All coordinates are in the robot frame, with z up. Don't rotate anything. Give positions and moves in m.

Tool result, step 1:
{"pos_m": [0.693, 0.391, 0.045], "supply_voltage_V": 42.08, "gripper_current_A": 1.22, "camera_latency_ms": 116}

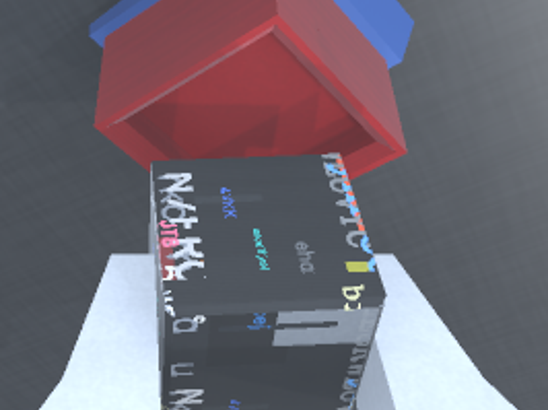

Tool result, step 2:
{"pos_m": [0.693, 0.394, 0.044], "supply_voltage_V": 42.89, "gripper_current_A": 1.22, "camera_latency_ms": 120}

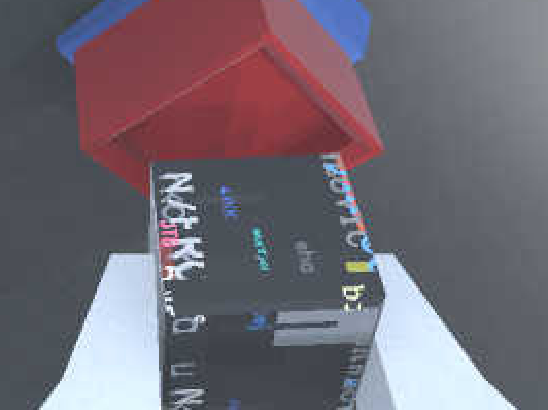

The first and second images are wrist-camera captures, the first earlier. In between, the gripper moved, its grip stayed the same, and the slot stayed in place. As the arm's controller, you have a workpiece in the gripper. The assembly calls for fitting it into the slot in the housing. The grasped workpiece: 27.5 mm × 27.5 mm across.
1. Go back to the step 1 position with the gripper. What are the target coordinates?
[0.693, 0.391, 0.045]
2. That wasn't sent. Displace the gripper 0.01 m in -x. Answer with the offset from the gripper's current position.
[-0.010, 0.000, 0.000]
